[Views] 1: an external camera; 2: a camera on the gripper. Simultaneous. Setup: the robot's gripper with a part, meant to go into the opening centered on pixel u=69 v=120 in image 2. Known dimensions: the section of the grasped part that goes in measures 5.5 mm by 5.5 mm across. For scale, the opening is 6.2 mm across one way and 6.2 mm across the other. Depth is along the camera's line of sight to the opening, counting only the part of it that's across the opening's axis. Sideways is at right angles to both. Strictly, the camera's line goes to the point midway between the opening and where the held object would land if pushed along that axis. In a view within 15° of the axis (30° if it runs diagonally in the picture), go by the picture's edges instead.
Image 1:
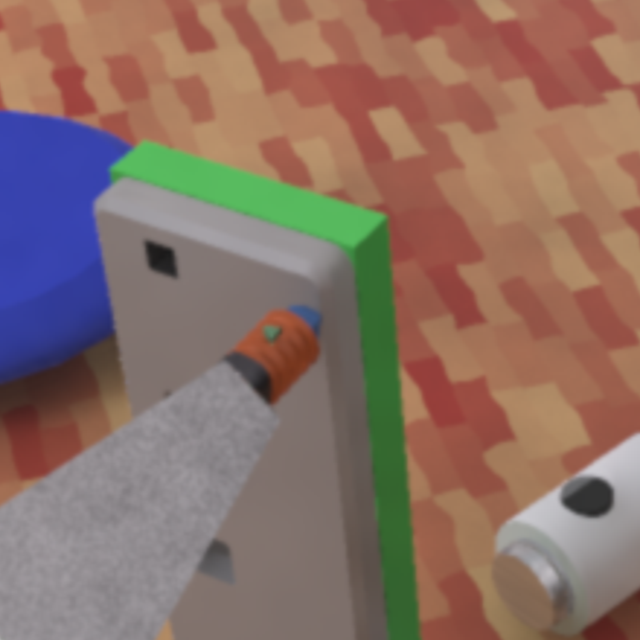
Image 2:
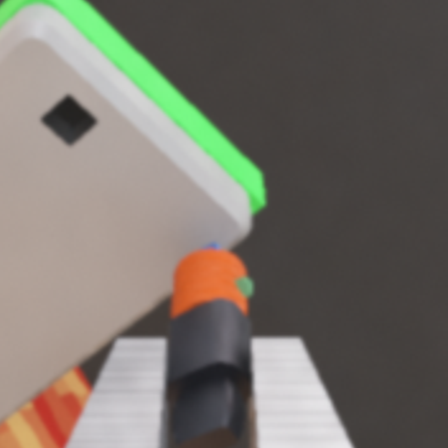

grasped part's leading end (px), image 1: (312,317)
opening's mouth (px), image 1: (161,259)
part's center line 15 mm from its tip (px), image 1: (258,371)
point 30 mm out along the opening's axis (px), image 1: (46,359)
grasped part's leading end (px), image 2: (209,255)
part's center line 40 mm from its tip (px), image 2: (208,437)
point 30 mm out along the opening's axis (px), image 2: (48,234)
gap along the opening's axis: 1.0 mm
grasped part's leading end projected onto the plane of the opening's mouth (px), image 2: (209,251)
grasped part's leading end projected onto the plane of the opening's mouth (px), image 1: (315,313)

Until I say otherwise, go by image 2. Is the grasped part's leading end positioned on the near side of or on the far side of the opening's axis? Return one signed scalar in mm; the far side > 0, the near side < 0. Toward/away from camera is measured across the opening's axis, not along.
+21.0

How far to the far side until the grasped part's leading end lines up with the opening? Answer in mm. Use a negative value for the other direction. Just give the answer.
-21.0

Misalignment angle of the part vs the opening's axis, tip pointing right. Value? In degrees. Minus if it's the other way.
+1

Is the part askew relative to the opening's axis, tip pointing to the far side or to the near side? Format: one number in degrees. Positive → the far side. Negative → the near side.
-1

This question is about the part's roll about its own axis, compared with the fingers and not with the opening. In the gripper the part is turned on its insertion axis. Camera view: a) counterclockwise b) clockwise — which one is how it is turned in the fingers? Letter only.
a

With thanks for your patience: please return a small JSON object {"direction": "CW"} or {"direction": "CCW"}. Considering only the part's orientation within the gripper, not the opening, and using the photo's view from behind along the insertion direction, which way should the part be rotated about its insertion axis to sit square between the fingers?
{"direction": "CW"}

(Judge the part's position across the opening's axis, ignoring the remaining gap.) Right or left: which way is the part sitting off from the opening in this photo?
right

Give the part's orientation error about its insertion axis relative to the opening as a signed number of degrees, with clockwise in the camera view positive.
12°

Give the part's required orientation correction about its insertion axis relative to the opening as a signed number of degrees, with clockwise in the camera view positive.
-12°

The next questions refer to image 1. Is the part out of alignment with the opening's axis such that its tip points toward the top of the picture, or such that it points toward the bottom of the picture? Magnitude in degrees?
up, 1°
